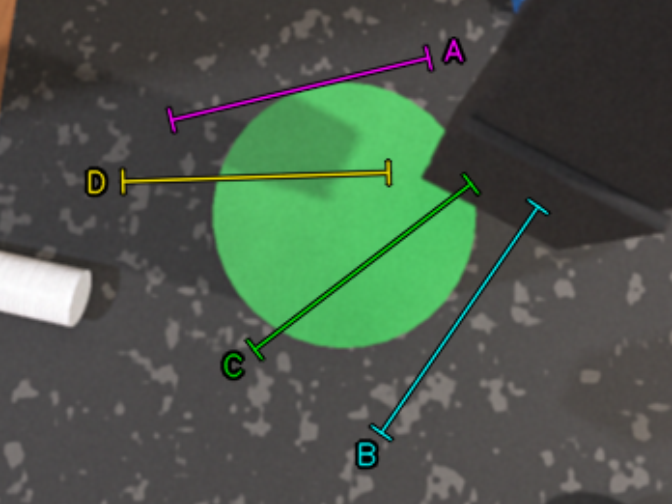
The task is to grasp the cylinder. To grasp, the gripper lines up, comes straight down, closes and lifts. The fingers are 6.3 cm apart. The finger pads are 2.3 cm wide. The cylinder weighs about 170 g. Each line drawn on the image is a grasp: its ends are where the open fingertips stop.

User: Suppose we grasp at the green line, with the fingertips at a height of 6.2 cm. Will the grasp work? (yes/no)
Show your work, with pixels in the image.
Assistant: Open fingertips: [254, 349] and [470, 184]
Way in: clear.
The fingers overlap it by 3.8 cm from their tips.
Width at the pads: 4.9 cm
Once gripped, the pads press on it head-on.
Weight: about 170 g
Center of mass: [341, 228], 1.1 cm horizontally from the middle of where it's gripped
The pads can hold that.
Answer: yes
